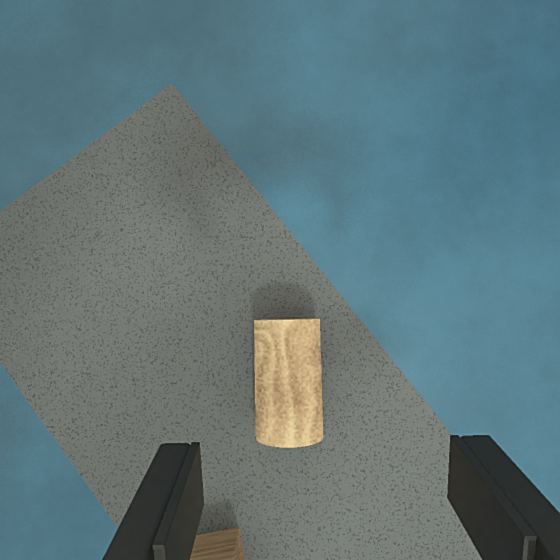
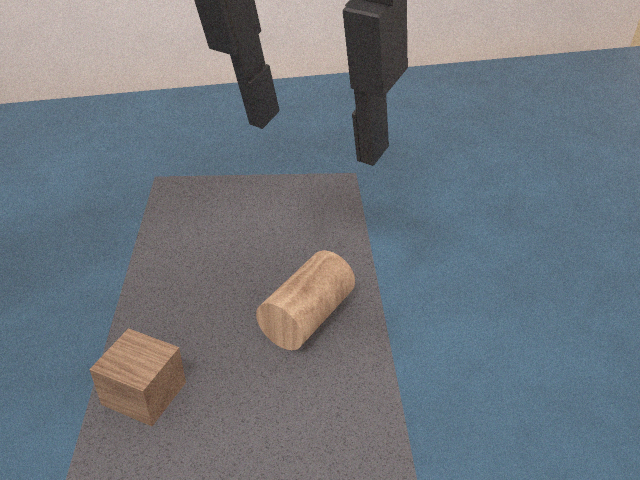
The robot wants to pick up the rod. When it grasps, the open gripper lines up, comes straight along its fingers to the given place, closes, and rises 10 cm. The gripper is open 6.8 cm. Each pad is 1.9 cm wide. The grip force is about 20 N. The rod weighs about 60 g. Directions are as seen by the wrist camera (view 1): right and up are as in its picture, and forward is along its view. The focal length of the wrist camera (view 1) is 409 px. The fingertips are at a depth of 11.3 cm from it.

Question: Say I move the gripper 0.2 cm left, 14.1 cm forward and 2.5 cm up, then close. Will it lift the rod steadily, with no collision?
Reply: Yes.

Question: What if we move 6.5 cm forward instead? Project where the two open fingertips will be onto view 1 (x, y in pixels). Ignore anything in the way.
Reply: (230, 402) and (386, 398)

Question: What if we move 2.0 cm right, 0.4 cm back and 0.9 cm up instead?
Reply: (275, 446) and (530, 440)

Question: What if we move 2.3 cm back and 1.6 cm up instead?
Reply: (182, 449) and (491, 441)

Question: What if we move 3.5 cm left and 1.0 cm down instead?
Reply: (76, 507) and (321, 501)

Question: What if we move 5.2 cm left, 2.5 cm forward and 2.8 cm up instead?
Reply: (63, 355) and (264, 350)

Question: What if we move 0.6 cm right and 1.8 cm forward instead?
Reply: (232, 446) and (444, 440)

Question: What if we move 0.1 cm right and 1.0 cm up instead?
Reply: (207, 435) and (452, 429)
